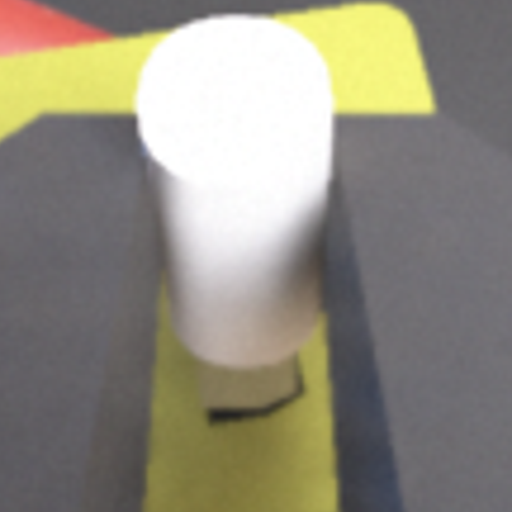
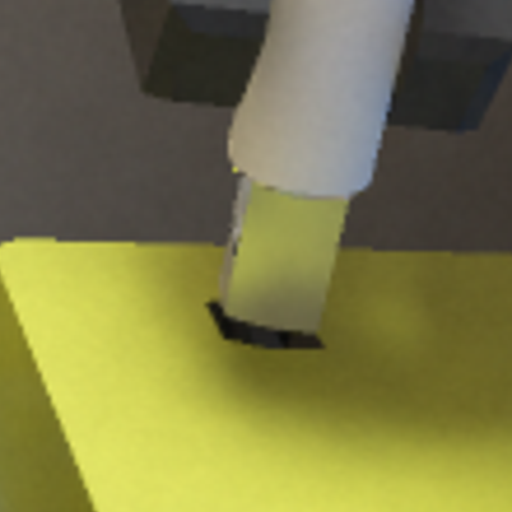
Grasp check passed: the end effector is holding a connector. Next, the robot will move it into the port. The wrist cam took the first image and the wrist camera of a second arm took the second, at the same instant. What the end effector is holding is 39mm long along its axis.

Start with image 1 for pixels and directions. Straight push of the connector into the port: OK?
Not yet. Twist the connector 10° counterclockwise, as seen from its tail end. Then guide it straight in.
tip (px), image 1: (249, 361)
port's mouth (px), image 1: (249, 366)
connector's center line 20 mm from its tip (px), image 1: (242, 246)
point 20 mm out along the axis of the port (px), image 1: (250, 253)
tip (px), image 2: (266, 306)
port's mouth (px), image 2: (262, 321)
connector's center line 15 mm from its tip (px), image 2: (305, 132)
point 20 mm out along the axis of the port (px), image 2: (309, 88)
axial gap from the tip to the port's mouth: 1.3 mm
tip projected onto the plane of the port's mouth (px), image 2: (263, 321)
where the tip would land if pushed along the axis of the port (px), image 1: (248, 368)
